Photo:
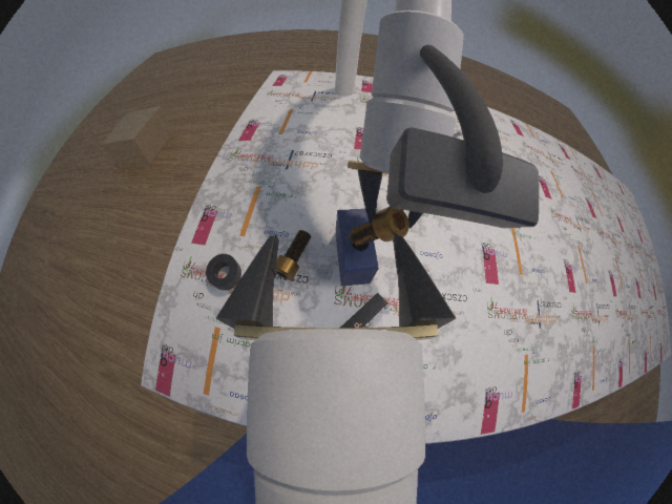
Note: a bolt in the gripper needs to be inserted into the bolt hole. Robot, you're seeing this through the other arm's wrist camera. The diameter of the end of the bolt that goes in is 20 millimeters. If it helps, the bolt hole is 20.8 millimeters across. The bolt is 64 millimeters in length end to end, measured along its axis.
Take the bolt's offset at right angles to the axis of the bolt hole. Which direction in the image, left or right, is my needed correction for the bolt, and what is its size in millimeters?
Right, 5.9 mm
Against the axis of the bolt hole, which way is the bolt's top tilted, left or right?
Right
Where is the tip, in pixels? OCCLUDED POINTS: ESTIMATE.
(356, 236)
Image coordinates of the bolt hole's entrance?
(360, 242)
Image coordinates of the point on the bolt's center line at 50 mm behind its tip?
(388, 224)
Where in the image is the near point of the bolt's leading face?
(354, 243)
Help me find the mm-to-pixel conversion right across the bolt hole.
0.9
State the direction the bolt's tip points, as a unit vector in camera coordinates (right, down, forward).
[-0.54, 0.18, 0.82]
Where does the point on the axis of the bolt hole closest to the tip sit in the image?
(361, 237)
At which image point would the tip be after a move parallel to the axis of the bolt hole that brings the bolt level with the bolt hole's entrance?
(355, 241)
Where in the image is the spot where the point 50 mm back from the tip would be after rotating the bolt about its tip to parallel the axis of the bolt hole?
(362, 211)
